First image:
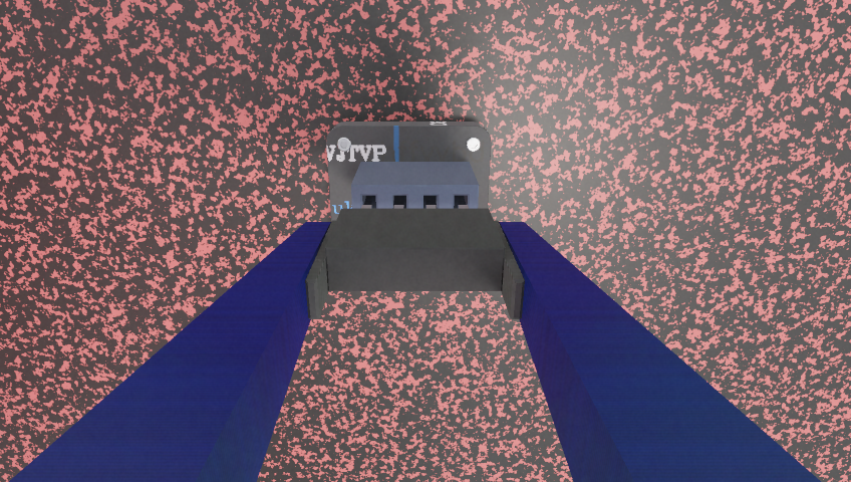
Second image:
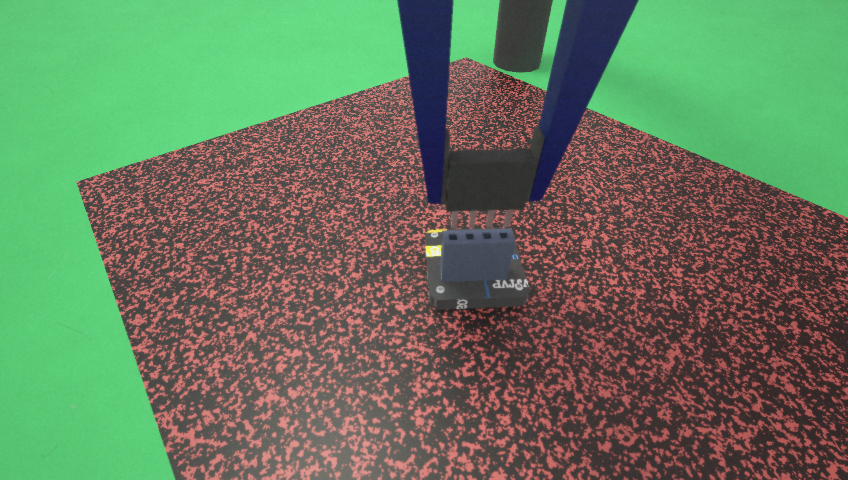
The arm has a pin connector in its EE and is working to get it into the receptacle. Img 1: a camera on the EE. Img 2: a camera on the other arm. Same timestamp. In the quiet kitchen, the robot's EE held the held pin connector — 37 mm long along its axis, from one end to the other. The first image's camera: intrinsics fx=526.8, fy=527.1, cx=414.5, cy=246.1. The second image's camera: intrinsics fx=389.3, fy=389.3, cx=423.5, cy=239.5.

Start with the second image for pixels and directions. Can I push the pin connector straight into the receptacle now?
Yes. It's lined up and straight, so slide it straight in.
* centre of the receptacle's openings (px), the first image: (415,202)
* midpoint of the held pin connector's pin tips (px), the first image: (415,209)
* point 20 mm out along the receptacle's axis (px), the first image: (415,228)
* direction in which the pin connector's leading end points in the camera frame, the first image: [0.00, -0.37, 0.93]
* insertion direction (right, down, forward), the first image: [0.00, -0.37, 0.93]
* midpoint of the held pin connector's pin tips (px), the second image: (480,225)
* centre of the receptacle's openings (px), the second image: (478,235)
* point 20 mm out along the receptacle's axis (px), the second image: (483,202)
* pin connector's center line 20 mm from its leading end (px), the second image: (485,190)
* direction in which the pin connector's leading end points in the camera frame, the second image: [-0.01, 0.71, 0.71]
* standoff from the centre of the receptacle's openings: 6 mm
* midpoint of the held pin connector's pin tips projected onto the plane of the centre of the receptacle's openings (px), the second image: (478,235)
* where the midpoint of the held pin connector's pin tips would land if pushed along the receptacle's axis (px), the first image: (415,202)
